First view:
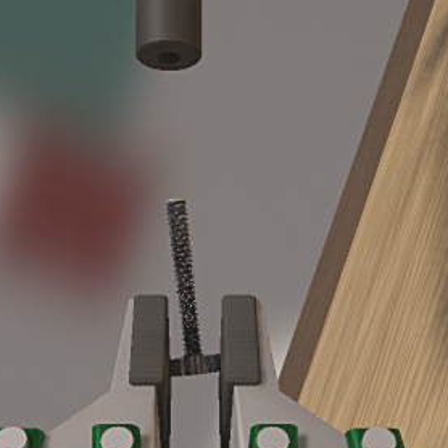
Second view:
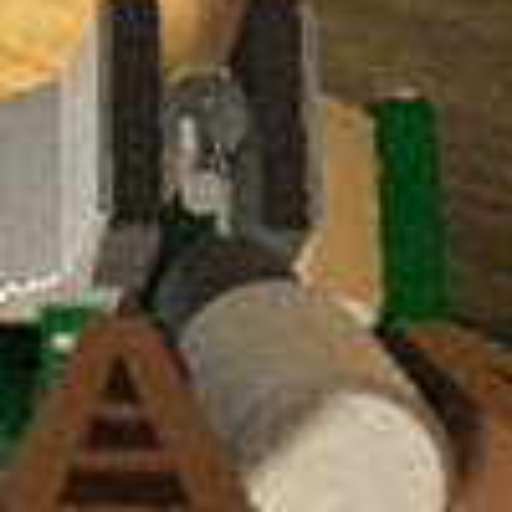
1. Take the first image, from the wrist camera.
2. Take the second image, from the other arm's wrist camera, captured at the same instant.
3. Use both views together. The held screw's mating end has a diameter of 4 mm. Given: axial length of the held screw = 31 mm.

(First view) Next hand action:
Swing the held screw's back end 7° to the left and 5° toward the viewer, pivoting on its tip. Shift the held screw 1.2 mm to the left and 4.1 mm toward the viewer. Then slide it straight in.
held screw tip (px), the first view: (175, 200)
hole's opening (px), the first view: (168, 57)
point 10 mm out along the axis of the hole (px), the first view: (168, 113)
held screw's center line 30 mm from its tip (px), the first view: (194, 366)
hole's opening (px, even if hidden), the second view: (228, 304)
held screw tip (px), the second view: (204, 193)
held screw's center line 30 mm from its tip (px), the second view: (201, 111)
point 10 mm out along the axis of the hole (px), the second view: (211, 275)
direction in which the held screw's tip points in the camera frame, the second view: [-0.16, 0.33, -0.93]
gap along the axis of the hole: 24.4 mm
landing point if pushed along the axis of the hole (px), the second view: (245, 254)
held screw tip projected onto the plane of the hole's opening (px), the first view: (175, 67)

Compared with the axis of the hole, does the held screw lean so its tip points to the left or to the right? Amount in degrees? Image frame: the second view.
left, 7°

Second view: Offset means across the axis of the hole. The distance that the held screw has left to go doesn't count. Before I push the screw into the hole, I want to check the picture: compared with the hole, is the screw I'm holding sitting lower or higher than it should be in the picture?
higher
